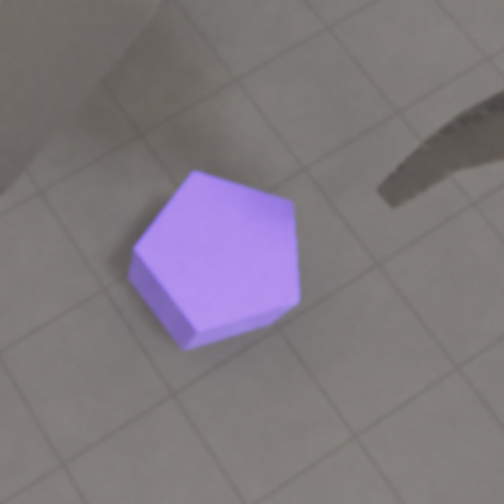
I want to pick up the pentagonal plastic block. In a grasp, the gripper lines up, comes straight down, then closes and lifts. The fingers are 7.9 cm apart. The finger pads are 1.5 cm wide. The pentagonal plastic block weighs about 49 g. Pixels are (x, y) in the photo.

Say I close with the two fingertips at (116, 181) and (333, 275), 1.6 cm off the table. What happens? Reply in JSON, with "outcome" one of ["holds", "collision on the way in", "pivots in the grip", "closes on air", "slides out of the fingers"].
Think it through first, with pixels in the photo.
Way in: clear.
The fingers overlap it by 1.4 cm from their tips.
Width at the pads: 4.1 cm
Once gripped, the pads press on it about 20° from head-on.
Weight: about 49 g
Center of mass: (213, 265), 1.3 cm horizontally from the middle of where it's gripped
The pads can hold that.
Answer: {"outcome": "holds"}
